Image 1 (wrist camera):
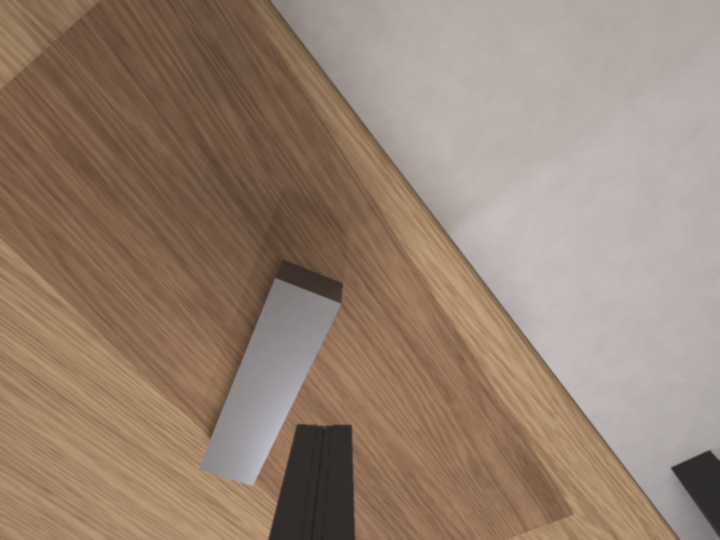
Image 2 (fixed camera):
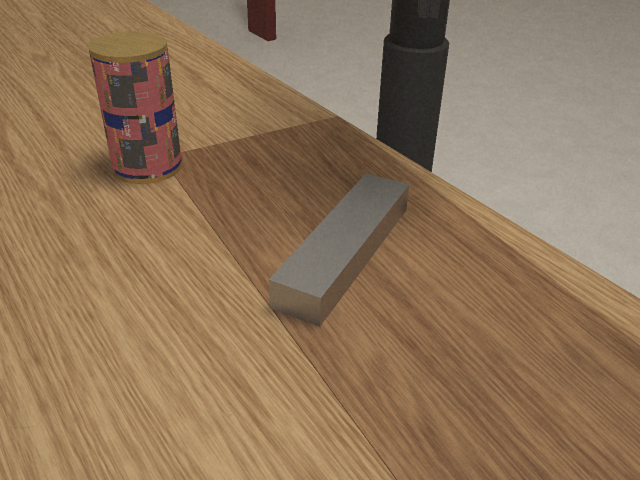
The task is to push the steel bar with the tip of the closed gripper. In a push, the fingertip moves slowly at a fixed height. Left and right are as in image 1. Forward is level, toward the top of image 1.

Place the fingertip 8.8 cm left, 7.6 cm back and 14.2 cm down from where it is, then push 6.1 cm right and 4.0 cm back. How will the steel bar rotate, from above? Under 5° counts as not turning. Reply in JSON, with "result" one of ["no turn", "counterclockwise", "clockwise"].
{"result": "clockwise"}
